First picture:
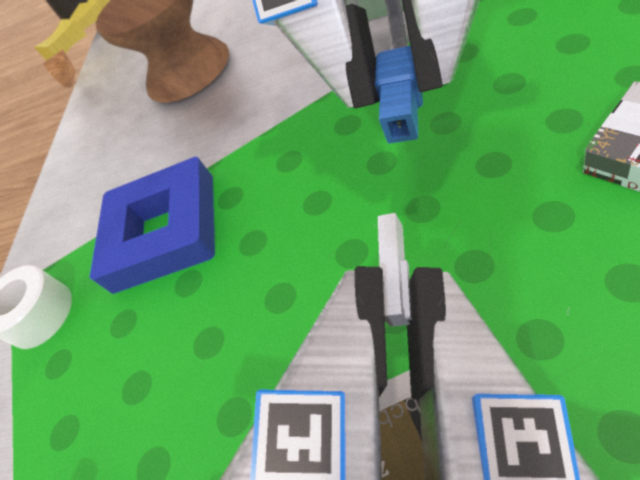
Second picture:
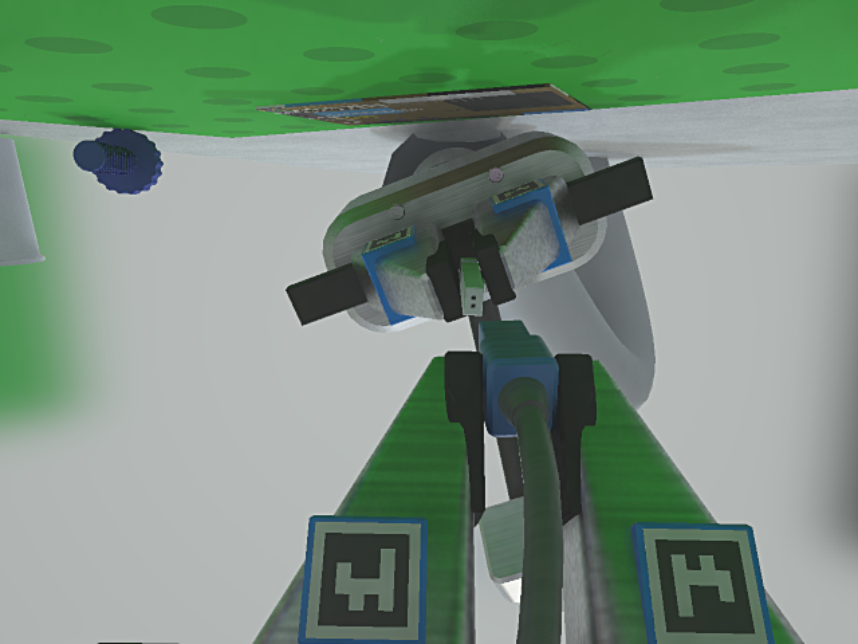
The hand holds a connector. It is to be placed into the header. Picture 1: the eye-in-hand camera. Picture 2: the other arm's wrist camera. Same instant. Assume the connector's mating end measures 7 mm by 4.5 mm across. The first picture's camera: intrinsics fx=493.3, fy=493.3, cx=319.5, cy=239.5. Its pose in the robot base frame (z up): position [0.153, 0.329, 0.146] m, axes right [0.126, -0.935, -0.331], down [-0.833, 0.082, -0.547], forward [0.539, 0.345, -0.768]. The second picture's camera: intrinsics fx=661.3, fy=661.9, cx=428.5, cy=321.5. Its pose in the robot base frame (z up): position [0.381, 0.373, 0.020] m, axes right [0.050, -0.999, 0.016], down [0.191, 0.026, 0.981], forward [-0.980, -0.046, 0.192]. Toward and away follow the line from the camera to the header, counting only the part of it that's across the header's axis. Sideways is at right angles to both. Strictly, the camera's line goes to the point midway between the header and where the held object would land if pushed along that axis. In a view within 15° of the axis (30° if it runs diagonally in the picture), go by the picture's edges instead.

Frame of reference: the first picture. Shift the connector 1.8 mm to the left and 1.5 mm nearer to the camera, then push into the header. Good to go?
Not yet. That move goes the wrong way. Swing the connector's tail end 4 degrees to the left, pivoting on its tip. Twist it 4 degrees clockwise, as seen from its tail end. Shift the connector 1.8 mm to the right and 1.5 mm nearer to the camera. Then guide it straight in.
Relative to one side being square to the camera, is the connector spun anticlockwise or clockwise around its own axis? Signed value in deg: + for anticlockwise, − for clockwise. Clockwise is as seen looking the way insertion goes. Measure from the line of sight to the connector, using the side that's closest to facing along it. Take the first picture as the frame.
+15
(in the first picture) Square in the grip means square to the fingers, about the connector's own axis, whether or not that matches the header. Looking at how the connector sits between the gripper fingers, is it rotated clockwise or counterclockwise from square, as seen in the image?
Counterclockwise
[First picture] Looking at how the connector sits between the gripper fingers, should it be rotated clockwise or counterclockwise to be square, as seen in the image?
Clockwise
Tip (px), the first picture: (390, 220)
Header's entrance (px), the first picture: (398, 129)
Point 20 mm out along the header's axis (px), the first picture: (398, 191)
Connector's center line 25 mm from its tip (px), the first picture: (395, 314)
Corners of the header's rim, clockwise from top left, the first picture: (386, 122), (405, 119), (410, 136), (392, 139)
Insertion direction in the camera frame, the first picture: [0.08, -0.90, 0.43]
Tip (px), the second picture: (473, 301)
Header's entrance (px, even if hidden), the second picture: (500, 347)
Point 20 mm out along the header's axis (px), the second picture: (486, 316)
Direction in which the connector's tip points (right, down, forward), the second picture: [-0.01, 0.33, -0.94]
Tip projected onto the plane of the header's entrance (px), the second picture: (489, 342)
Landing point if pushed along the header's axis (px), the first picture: (392, 132)
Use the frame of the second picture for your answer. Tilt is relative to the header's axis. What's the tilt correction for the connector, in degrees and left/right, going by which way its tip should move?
4° right
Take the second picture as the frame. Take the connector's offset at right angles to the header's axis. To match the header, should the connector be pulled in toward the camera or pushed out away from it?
Pushed out
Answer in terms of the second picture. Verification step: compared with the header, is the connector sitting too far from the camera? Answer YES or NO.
NO
